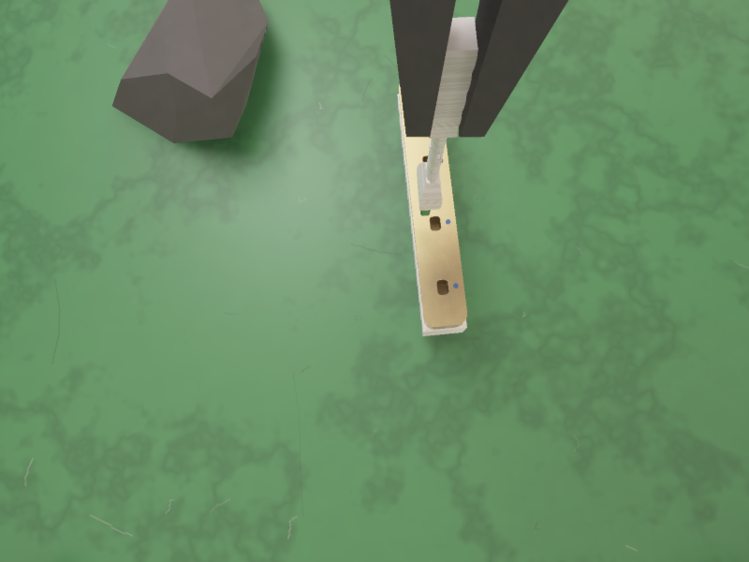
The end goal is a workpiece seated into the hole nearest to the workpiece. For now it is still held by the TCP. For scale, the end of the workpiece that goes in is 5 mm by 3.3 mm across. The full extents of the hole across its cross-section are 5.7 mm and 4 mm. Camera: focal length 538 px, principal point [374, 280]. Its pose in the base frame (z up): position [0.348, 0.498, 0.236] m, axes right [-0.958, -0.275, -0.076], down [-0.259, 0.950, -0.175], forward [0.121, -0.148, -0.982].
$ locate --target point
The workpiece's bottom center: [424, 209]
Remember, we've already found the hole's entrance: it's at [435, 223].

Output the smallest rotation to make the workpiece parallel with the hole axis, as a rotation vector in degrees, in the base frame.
[-5, 2, 0]

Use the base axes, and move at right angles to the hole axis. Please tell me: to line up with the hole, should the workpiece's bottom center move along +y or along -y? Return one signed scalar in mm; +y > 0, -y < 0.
-1.2

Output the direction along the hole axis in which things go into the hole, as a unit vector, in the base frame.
[0.00, 0.00, -1.00]

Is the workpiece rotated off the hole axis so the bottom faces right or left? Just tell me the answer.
left

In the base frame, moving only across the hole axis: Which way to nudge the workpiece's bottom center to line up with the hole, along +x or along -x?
-x

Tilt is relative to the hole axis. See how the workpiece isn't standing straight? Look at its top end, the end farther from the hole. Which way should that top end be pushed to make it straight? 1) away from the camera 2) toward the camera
2

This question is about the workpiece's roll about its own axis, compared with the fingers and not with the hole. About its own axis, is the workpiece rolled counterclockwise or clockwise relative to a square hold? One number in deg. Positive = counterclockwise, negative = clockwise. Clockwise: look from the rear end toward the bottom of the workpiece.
3

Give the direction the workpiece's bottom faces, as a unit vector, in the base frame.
[0.04, 0.09, -1.00]
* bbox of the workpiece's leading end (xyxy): [419, 203, 429, 216]
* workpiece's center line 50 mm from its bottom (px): [439, 137]
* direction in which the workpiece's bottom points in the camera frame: [0.02, 0.25, 0.97]
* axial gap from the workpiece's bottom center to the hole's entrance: 17.6 mm
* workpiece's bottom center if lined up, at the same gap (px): [436, 209]
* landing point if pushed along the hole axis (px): [424, 223]
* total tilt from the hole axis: 6 degrees
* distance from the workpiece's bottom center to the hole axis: 4.3 mm
